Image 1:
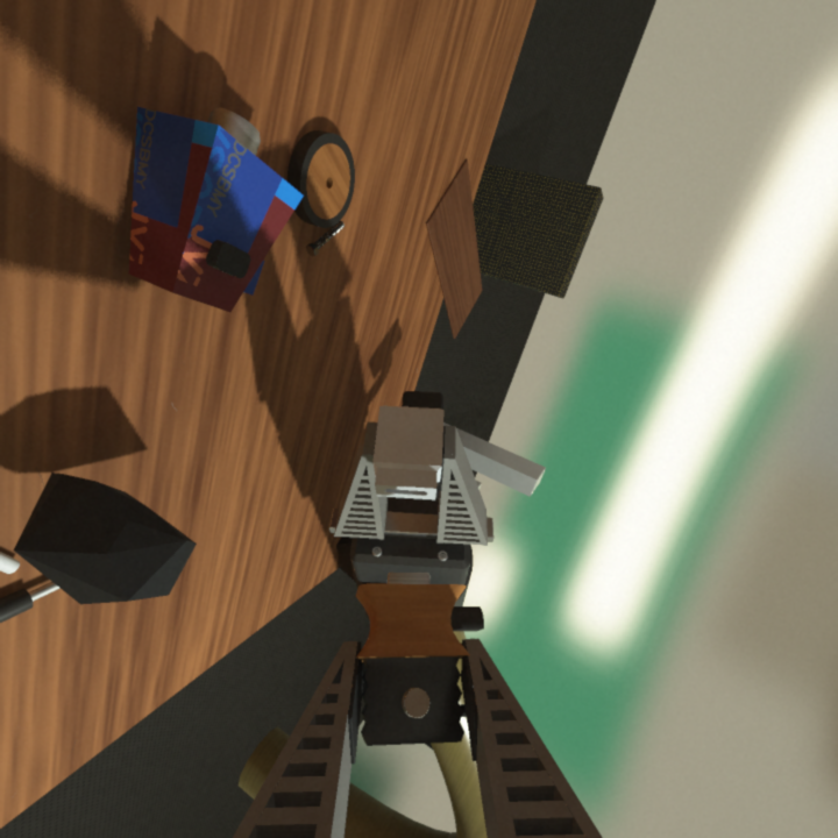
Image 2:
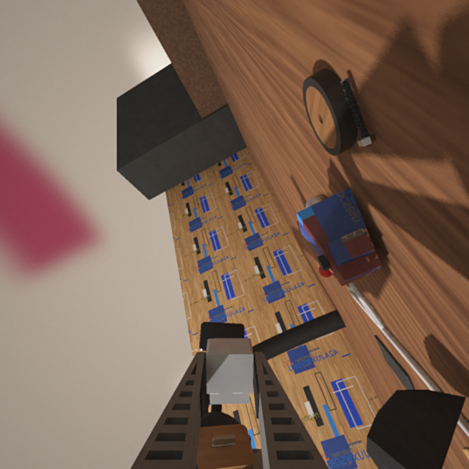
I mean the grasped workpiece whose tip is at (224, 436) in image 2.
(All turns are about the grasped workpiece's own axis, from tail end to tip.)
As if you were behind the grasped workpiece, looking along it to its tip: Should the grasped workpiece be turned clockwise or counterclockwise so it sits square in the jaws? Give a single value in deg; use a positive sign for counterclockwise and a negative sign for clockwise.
9
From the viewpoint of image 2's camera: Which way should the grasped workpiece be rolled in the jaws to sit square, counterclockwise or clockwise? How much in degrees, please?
Clockwise, 9°
